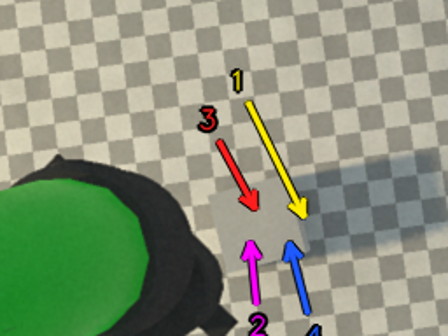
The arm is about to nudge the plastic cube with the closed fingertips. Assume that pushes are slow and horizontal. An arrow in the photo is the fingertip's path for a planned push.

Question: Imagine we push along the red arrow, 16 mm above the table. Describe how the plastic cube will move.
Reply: It slides along with almost no turn.
